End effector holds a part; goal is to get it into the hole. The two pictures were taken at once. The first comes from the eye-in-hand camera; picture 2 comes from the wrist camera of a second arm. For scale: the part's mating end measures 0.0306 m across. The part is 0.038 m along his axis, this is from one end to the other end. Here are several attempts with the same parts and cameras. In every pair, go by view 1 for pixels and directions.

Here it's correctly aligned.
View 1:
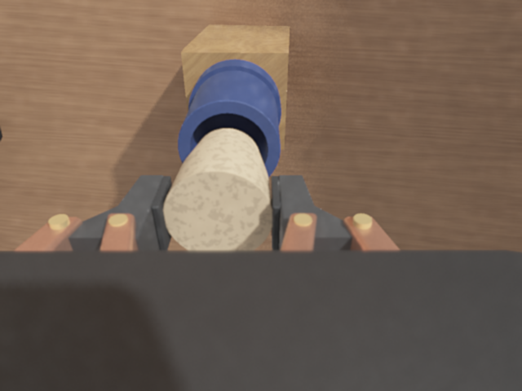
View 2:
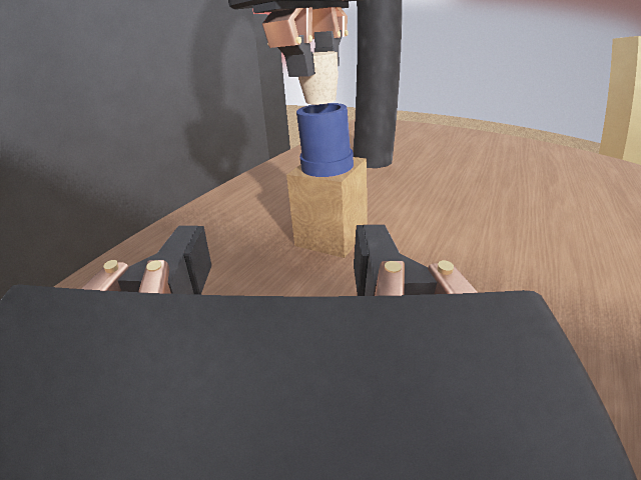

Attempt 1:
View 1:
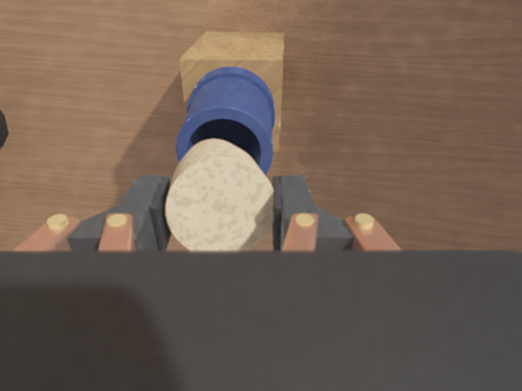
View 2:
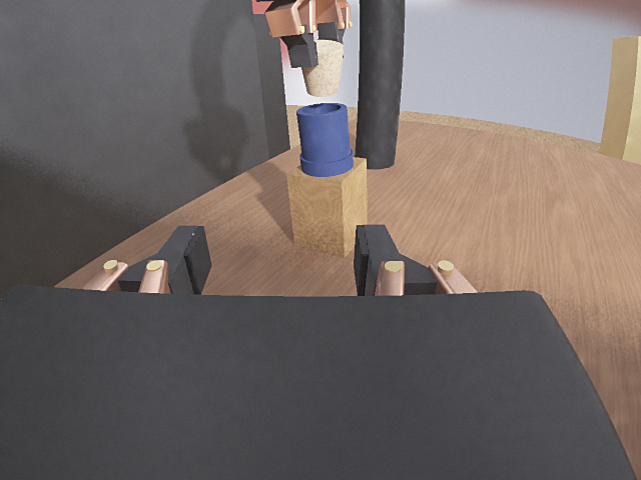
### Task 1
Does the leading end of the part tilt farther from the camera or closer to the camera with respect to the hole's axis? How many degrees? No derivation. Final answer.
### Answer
farther, 13°
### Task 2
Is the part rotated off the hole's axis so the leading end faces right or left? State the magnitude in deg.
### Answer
left, 8°
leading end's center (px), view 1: (214, 169)
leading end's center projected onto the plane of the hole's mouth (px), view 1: (217, 152)

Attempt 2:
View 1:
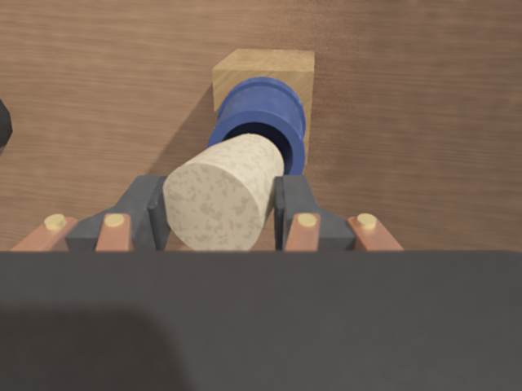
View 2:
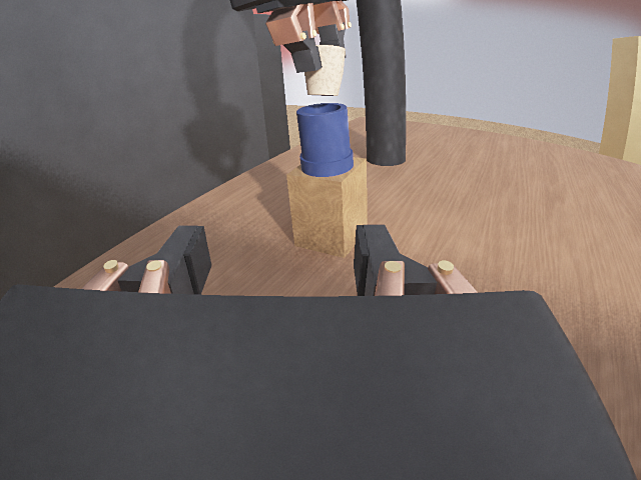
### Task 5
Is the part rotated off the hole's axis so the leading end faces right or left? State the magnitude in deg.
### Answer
right, 16°
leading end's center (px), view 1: (253, 164)
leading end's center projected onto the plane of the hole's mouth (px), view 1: (255, 153)

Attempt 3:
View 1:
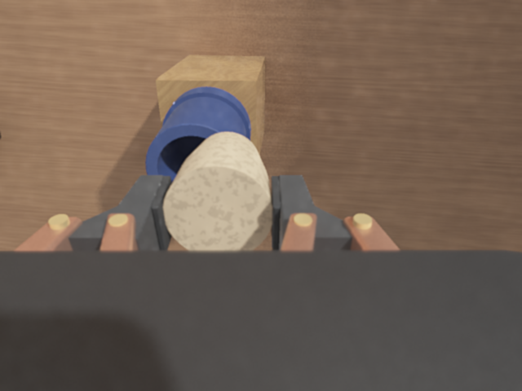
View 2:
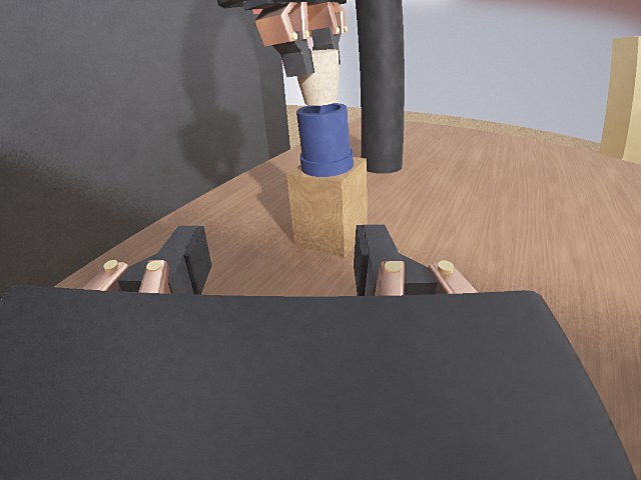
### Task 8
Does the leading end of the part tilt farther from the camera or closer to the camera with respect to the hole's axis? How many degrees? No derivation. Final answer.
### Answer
0°
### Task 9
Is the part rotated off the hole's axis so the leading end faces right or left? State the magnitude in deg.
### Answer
0°
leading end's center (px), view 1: (228, 161)
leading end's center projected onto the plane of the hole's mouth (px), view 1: (230, 152)
